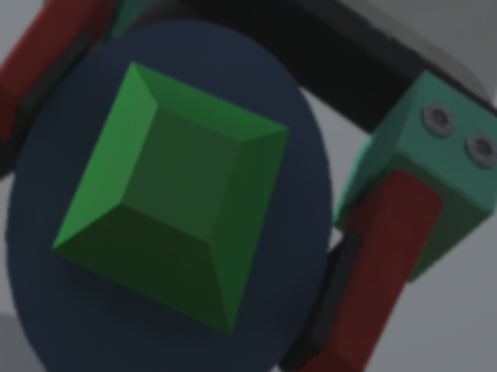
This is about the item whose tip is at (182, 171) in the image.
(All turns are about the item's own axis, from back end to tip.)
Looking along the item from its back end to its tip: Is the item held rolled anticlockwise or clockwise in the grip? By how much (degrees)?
Clockwise, 13°
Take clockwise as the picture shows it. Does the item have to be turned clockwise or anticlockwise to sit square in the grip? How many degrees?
Clockwise, 13°
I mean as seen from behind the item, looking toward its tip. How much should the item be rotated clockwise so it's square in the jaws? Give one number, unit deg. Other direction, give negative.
-13
